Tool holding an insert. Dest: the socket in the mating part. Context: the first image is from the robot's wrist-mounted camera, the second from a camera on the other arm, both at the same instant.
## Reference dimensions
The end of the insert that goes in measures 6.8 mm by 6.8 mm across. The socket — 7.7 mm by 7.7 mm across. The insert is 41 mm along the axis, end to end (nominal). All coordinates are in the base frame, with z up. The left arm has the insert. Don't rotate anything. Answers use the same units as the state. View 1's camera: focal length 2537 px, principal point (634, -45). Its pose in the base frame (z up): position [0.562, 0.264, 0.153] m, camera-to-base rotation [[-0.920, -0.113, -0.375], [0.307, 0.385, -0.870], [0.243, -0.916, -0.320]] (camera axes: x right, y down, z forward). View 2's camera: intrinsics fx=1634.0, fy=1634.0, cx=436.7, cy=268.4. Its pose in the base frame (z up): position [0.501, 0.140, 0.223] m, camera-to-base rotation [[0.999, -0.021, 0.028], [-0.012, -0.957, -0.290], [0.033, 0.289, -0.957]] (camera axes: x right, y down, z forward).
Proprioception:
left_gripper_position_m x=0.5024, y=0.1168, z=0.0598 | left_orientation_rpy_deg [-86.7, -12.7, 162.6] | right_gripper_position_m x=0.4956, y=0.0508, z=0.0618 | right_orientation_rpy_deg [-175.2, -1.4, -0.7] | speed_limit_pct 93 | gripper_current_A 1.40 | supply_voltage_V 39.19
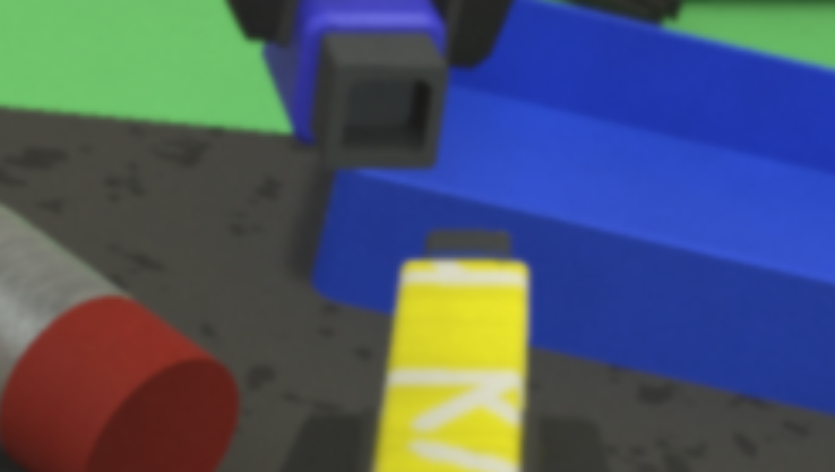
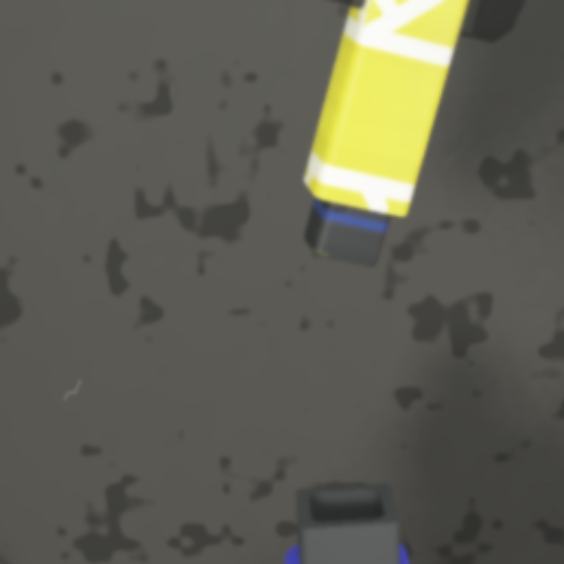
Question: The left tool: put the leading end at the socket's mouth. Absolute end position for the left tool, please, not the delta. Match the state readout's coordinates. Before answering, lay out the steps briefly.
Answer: Now at x=0.5024, y=0.1168, z=0.0598
Move by x=-0.0001, y=-0.0287, z=-0.0010
x: 0.5024 - 0.0001 = 0.5023
y: 0.1168 - 0.0287 = 0.0881
z: 0.0598 - 0.0010 = 0.0588
So: x=0.5023, y=0.0881, z=0.0588
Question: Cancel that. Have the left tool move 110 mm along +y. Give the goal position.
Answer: x=0.5024, y=0.2268, z=0.0598
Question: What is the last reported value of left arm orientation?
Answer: [-86.7, -12.7, 162.6]
